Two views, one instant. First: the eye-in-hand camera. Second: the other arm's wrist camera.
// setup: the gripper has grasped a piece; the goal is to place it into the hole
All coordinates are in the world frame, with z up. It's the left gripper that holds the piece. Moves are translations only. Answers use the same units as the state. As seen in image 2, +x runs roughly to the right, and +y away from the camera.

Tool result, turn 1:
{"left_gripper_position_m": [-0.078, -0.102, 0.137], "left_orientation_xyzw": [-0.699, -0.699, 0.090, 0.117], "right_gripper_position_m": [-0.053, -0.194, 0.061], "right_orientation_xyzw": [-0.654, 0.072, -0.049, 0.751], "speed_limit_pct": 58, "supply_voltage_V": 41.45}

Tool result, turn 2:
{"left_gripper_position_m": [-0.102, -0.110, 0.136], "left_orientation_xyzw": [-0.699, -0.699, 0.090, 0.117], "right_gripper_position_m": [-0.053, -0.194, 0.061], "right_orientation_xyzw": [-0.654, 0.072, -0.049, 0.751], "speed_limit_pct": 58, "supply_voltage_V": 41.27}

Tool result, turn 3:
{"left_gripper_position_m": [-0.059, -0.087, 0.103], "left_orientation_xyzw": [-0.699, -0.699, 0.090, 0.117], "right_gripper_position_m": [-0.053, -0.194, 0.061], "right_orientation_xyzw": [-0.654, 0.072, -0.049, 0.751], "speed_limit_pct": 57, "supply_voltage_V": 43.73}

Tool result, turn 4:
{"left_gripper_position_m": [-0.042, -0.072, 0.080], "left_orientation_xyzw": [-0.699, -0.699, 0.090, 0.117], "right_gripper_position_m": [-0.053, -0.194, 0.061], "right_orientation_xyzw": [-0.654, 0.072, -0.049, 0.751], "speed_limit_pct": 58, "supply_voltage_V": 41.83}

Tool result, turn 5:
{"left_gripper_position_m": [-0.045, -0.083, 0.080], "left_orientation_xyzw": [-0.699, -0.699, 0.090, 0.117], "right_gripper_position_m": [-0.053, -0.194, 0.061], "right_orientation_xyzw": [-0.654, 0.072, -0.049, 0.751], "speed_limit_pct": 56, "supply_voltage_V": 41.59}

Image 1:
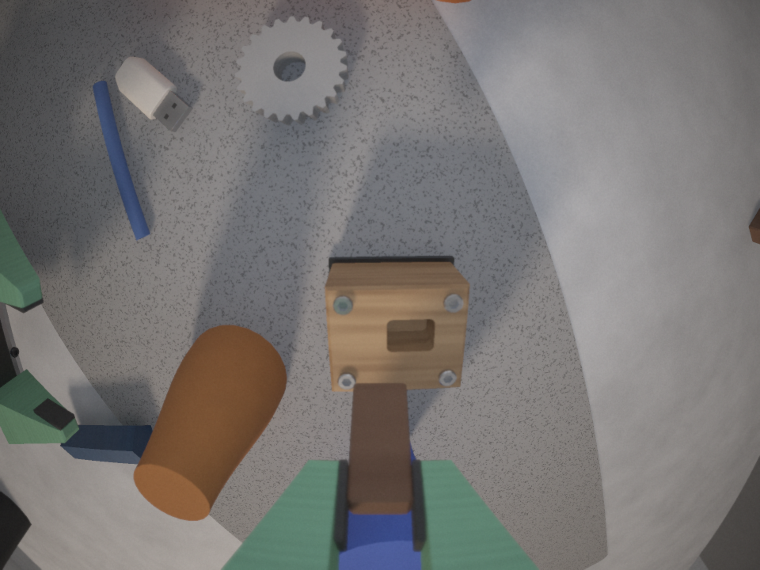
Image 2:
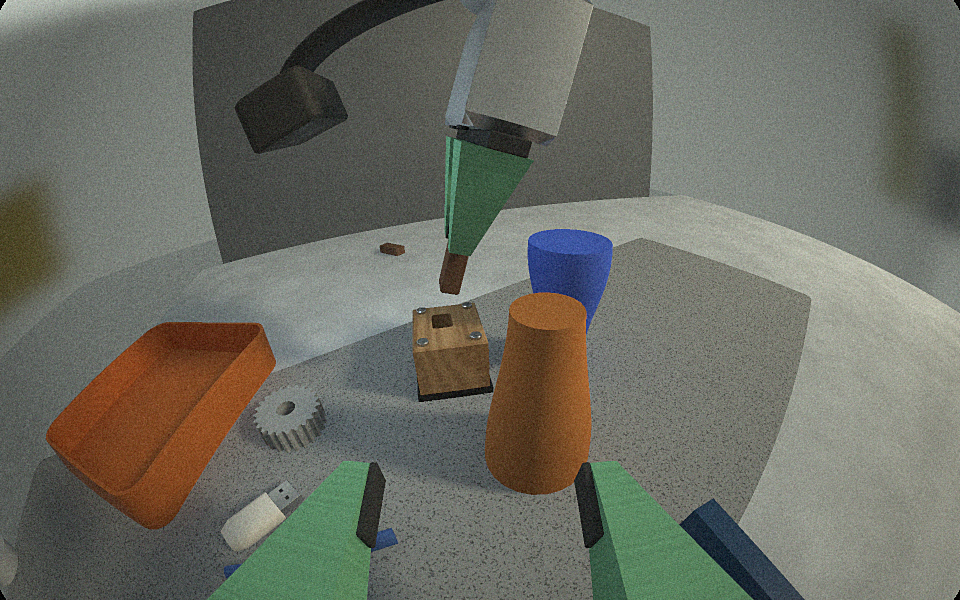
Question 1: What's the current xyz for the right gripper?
[-0.053, -0.194, 0.061]
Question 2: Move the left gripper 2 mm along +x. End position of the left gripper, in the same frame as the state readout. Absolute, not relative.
[-0.043, -0.083, 0.080]
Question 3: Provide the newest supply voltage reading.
41.59 V
